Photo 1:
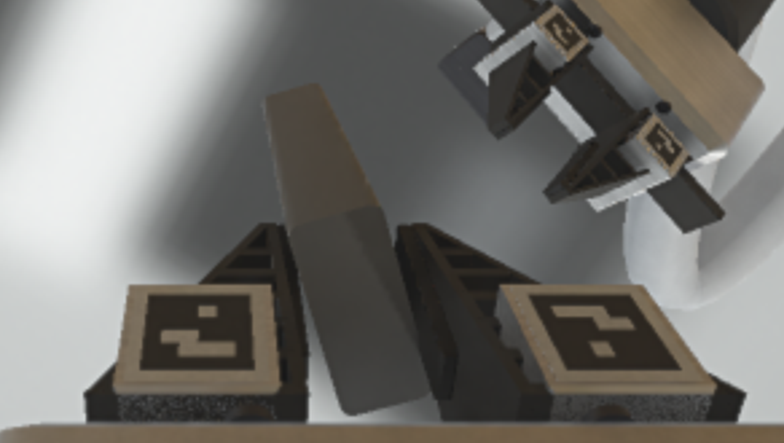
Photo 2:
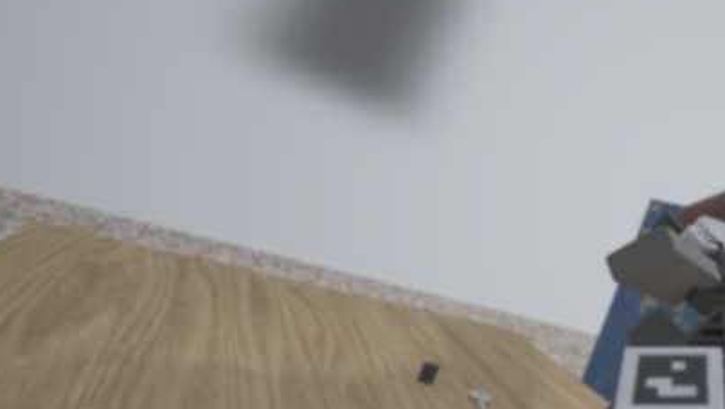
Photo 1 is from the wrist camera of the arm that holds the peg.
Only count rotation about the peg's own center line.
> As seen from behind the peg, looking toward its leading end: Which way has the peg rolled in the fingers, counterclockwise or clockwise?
Counterclockwise
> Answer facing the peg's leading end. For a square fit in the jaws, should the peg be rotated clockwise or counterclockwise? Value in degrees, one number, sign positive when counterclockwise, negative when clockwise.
16.9
